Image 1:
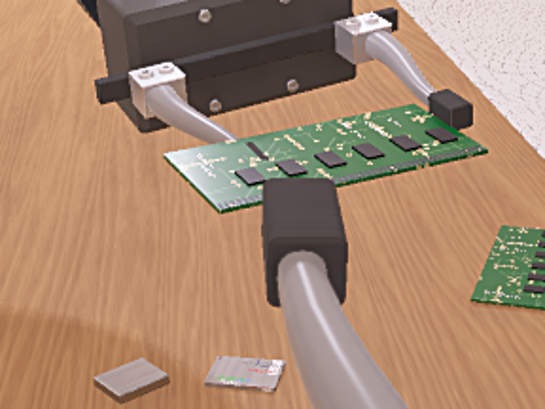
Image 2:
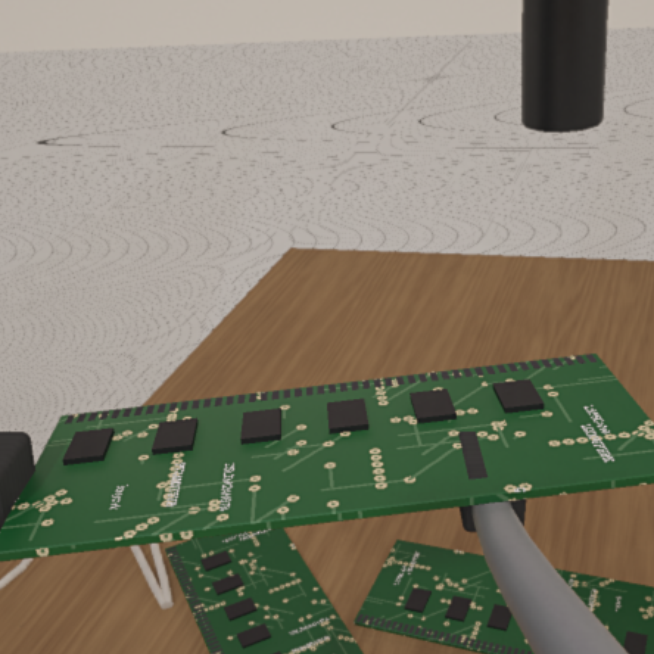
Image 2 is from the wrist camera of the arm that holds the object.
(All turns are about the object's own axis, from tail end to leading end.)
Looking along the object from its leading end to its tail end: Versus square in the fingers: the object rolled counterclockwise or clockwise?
clockwise
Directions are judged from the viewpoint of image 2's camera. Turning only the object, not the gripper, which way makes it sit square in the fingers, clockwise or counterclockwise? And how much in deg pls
6° clockwise
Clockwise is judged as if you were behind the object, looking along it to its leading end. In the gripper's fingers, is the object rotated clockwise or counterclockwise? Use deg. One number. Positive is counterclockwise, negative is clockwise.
6
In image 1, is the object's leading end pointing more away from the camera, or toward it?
toward
